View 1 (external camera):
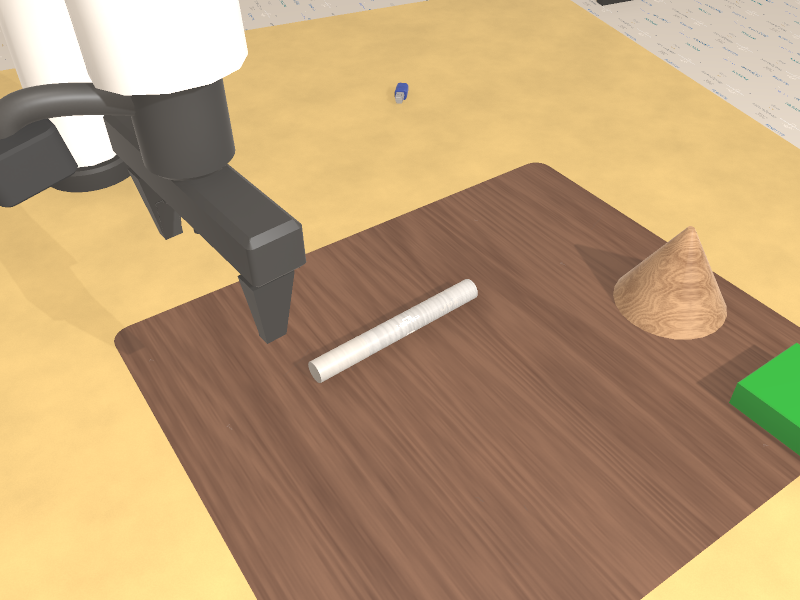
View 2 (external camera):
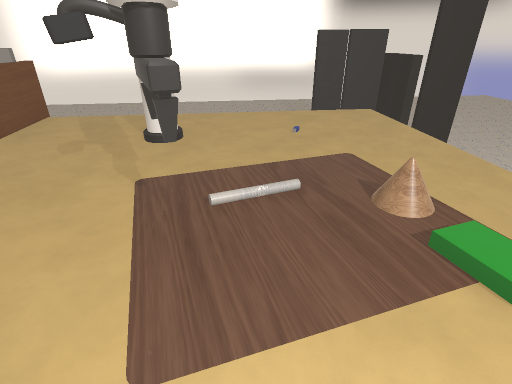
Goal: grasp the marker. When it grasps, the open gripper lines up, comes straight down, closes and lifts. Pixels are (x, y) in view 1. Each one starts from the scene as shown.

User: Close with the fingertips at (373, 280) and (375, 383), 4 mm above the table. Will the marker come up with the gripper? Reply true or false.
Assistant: true

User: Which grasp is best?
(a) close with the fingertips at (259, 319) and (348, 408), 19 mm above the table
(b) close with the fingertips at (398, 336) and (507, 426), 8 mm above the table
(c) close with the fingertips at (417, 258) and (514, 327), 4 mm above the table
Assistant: (c)

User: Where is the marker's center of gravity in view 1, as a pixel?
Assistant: (396, 328)
